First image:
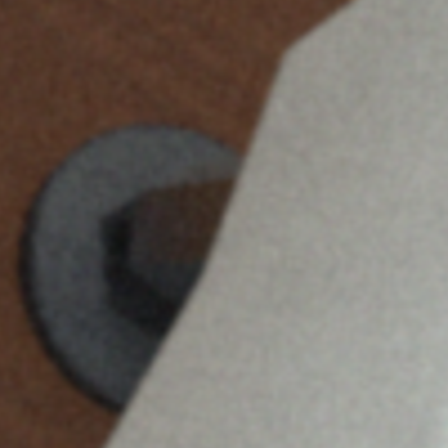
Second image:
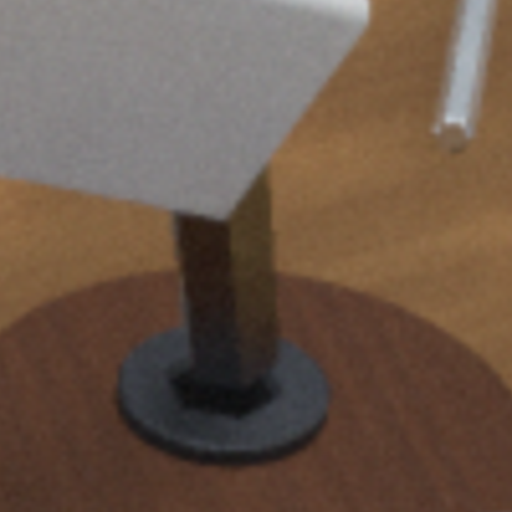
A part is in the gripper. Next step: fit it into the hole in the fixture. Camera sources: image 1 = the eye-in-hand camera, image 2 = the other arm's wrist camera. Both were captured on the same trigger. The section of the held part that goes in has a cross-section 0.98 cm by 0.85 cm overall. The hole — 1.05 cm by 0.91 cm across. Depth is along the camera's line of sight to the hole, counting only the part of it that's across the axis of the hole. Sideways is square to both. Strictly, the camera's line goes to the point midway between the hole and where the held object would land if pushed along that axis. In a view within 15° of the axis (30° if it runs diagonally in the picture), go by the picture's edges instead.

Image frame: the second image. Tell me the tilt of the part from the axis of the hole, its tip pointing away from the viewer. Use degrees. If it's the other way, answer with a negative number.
15
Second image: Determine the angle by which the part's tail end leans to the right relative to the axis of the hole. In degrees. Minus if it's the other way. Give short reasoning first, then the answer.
Tip at (232, 356)
10 mm back along its center line: (226, 286)
If it were straight, that would be at (242, 269)
The difference has a component of 14.2 px to the left
At about 10.59 px/mm, that's 14.2 / 10.59 = 1.3 mm
Its tail end leans asin(1.3 / 10) = 7° that way, so its tip points to the right
Answer: -7
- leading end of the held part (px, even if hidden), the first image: (185, 236)
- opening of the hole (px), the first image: (175, 264)
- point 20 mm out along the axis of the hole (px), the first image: (310, 158)
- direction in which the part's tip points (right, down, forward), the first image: [-0.55, 0.19, 0.82]
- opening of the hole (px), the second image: (223, 382)
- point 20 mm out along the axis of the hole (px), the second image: (245, 205)
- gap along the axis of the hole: 2.4 mm
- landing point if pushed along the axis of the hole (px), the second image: (229, 376)
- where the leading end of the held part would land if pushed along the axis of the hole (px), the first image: (170, 248)
